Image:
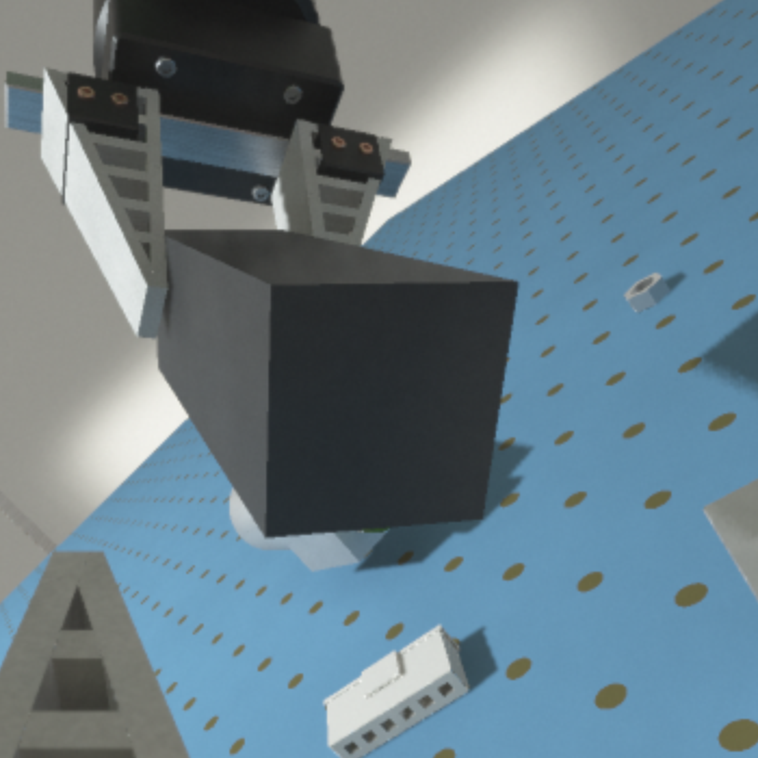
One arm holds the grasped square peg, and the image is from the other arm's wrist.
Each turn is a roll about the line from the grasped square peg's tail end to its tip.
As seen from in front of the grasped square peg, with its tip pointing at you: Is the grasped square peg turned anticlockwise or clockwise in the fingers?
Anticlockwise
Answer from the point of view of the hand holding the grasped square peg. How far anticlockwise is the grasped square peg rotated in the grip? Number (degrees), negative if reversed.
-8.1
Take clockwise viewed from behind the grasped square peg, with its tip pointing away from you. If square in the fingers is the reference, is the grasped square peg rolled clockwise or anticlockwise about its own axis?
Clockwise
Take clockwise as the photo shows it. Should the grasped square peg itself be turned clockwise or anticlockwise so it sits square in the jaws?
Clockwise
